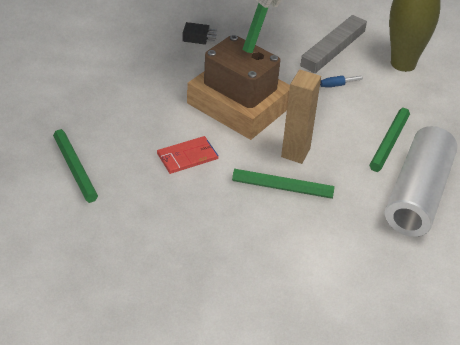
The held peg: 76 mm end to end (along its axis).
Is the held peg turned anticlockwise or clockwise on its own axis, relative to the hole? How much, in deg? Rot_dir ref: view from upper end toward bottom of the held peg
Can't tell exactly from this view: somewhere between 30.0° clockwise and 3.0° anticlockwise. A closer look or another angle would help.
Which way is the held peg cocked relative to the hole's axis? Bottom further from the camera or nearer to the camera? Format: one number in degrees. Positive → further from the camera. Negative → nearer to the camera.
-16.8
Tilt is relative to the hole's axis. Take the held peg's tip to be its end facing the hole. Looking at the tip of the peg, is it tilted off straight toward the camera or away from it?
Toward
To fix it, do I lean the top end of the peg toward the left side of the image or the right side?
Left side
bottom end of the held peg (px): (247, 50)
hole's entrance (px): (257, 55)
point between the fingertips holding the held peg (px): (263, 1)
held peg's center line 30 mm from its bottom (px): (259, 16)
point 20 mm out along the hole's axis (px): (259, 35)
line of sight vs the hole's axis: 53.7°
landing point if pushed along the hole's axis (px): (247, 56)
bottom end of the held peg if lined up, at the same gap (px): (258, 50)
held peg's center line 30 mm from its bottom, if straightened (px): (250, 19)
